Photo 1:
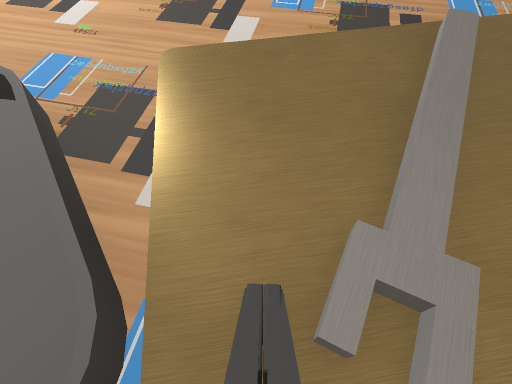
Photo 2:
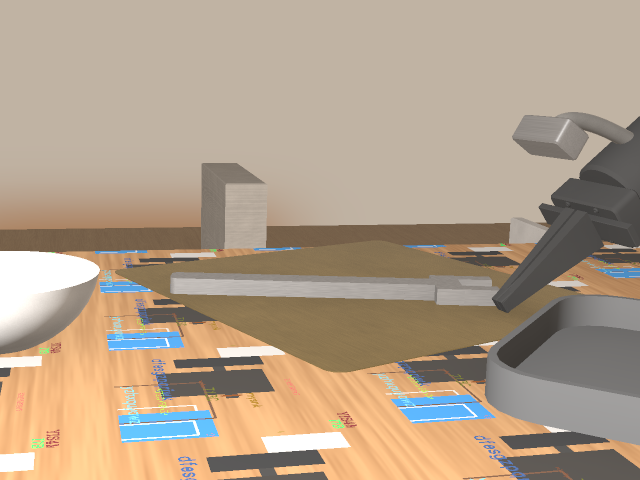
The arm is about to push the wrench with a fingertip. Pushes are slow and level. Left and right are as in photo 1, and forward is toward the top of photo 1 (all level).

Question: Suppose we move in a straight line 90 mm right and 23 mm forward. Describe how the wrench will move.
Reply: It slides, and turns counterclockwise by about 20° (seen from above).

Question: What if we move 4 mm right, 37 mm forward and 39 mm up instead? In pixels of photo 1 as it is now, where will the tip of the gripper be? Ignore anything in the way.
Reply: (274, 165)

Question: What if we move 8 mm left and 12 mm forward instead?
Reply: (245, 267)

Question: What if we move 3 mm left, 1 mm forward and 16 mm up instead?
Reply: (255, 282)

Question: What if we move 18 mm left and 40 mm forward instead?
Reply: (224, 211)
